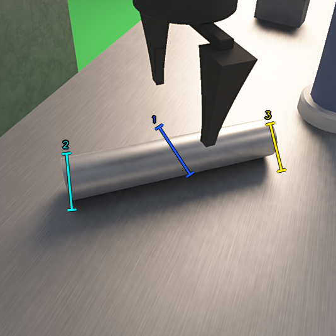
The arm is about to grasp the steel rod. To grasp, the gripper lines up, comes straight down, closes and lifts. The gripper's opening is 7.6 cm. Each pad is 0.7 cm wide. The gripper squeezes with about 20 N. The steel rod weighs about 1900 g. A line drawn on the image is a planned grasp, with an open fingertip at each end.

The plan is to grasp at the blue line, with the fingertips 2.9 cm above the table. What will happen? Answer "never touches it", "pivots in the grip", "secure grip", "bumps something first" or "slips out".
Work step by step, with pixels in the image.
Open fingertips: [159, 126] and [190, 174]
Way in: clear.
The fingers overlap it by 1.0 cm from their tips.
They meet a corner or a slope.
That's too steep for friction to hold.
Answer: slips out
